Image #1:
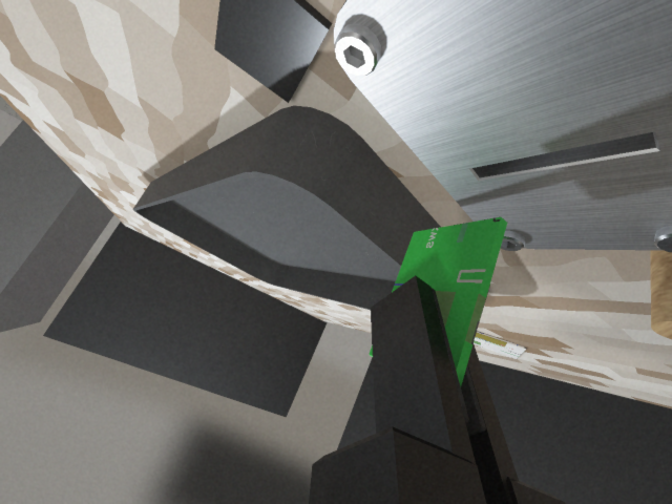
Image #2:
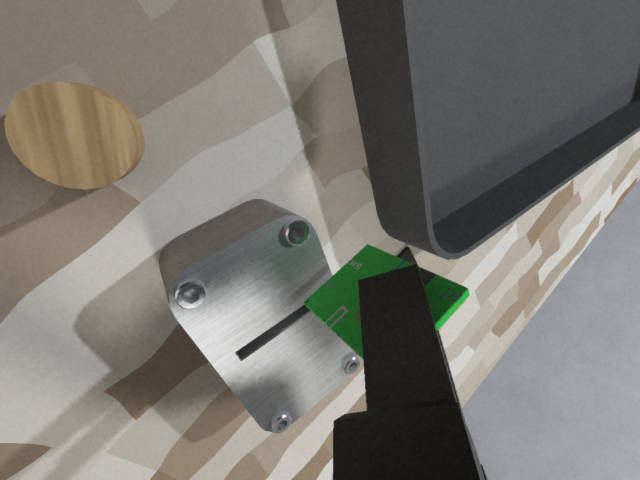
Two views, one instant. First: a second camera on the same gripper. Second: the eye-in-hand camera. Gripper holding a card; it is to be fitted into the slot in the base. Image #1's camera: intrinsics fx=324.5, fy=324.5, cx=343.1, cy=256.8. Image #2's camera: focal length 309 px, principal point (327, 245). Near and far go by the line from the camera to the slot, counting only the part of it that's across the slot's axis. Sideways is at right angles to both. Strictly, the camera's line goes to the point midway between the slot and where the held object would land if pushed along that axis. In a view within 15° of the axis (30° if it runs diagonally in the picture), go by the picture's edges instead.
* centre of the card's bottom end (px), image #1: (454, 227)
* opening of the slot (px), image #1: (547, 161)
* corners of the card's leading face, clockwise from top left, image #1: (414, 231), (501, 216), (507, 221), (419, 235)
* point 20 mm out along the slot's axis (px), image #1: (517, 272)
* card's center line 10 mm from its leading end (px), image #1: (440, 268)
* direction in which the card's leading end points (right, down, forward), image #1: [0.38, -0.89, 0.26]
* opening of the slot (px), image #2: (278, 328)
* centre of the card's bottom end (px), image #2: (337, 274)
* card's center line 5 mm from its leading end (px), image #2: (348, 281)
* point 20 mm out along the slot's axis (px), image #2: (314, 373)
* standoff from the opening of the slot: 6.0 mm
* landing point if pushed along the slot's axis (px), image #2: (326, 266)
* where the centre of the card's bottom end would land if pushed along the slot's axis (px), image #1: (462, 204)
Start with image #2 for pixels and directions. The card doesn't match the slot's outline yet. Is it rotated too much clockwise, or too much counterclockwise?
It's rotated too much counterclockwise.
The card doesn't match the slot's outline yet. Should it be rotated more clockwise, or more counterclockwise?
It should be rotated more clockwise.
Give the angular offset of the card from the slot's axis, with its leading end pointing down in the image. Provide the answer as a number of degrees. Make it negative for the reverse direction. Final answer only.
0.3
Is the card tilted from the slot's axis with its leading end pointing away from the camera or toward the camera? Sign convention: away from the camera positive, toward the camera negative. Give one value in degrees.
1.1
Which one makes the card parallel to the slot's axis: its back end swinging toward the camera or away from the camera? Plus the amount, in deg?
away, 1.1°
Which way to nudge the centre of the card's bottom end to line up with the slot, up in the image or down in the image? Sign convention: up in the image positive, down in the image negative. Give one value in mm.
-21.7
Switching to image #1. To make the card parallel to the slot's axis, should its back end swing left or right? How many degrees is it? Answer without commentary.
left, 0.7°
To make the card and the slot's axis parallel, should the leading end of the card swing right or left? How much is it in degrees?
right, 0.7°
